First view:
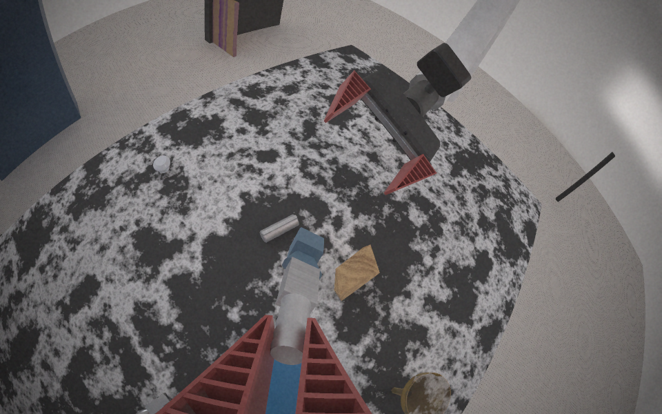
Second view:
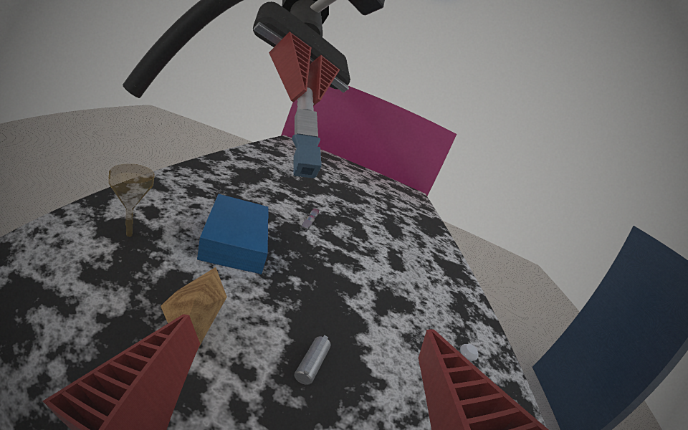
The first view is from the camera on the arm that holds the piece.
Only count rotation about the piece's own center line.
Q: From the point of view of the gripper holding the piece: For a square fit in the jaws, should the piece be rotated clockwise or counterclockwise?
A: Counterclockwise
